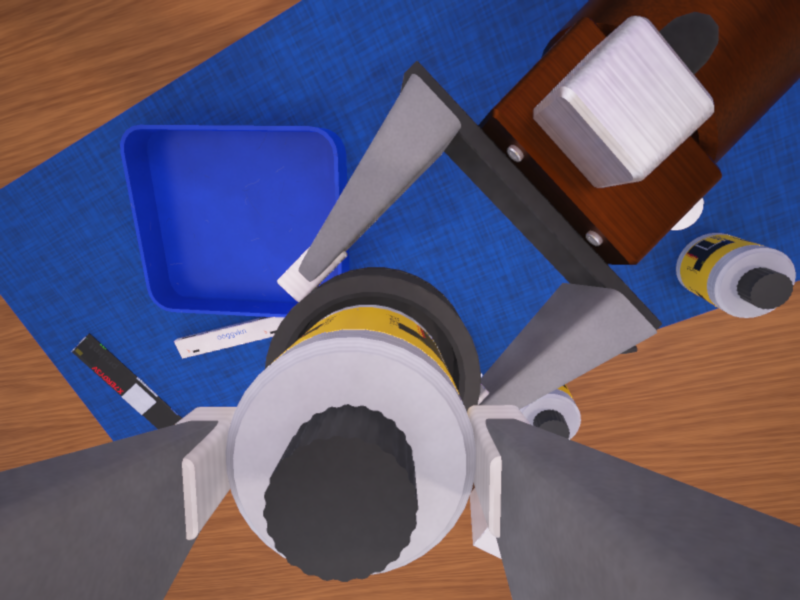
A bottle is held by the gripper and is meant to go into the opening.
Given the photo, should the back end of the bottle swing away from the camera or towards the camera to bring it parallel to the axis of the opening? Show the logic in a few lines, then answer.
Leading end at [368, 379]
50 mm back along its center line: [349, 471]
If it were straight, that would be at [343, 493]
The difference has a component of 22.3 px towards the camera
At about 5.69 px/mm, that's 22.3 / 5.69 = 3.9 mm
Its back end leans asin(3.9 / 50) = 4° that way, so its leading end points away from the camera
Answer: away
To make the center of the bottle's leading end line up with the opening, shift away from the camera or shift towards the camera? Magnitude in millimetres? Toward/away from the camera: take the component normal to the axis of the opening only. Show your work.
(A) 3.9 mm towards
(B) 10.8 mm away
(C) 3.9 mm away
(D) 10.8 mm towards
Leading end at [368, 379], opening at [372, 383]
Gap along the axis ≈ 7.3 mm
Pushed straight in, it lands at [370, 370]
Its miss has a component of 12.6 px towards the camera
Scale that way ≈ 3.26 px/mm
Offset = 12.6 / 3.26 = 3.9 mm
Answer: C
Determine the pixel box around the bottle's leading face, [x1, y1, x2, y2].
[300, 311, 436, 444]
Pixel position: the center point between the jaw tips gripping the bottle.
[356, 436]
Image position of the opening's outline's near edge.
[390, 299]
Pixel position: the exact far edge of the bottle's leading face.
[355, 443]
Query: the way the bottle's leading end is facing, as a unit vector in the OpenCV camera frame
[-0.01, -0.11, 0.99]
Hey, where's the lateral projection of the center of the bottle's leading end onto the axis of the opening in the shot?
[370, 393]
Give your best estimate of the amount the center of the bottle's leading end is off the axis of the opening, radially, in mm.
4.1 mm
